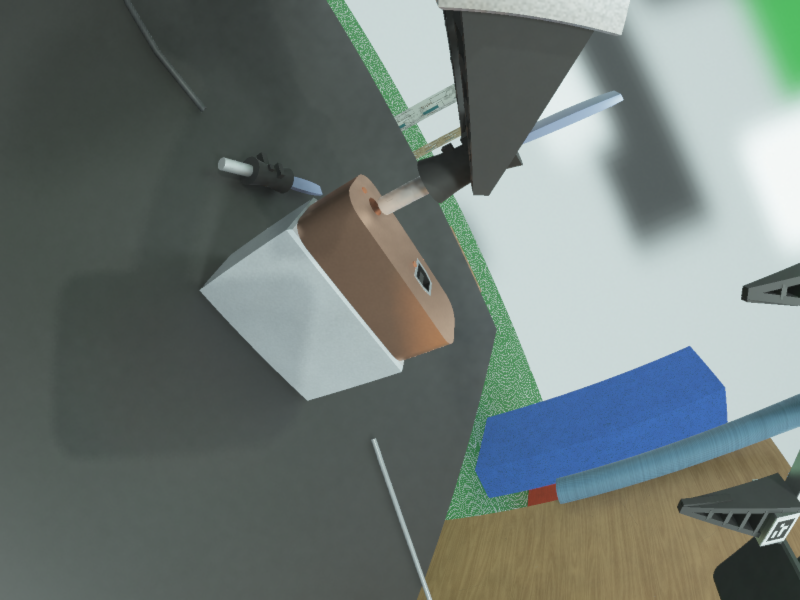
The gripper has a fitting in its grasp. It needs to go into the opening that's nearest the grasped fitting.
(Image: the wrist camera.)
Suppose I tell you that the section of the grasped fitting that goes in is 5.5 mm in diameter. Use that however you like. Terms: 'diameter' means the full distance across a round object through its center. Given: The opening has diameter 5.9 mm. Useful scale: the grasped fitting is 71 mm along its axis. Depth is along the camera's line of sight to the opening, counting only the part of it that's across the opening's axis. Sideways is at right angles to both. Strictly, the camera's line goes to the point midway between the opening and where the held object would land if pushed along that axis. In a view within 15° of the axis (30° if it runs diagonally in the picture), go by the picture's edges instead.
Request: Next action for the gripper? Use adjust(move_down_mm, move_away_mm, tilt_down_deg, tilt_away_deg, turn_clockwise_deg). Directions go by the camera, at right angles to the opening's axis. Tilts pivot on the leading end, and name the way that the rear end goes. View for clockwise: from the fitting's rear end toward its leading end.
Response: adjust(-1.1, -0.7, 0, 6, 0)
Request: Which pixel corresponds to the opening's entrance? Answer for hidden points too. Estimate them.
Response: (375, 206)
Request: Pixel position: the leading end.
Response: (383, 206)
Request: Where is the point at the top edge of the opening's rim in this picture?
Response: (370, 197)
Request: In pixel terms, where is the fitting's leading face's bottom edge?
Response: (387, 214)
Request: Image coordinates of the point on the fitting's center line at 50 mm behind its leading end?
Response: (544, 126)
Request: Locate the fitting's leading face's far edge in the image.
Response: (386, 204)
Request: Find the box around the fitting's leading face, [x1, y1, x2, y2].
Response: [377, 198, 388, 215]
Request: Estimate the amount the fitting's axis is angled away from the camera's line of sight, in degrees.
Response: 64.5°
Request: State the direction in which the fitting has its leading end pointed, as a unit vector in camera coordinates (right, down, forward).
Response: [-0.81, 0.32, 0.50]
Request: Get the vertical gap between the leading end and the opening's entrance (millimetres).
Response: 1.9 mm
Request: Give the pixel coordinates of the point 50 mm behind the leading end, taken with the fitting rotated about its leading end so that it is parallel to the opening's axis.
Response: (542, 127)
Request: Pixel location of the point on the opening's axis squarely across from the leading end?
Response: (380, 203)
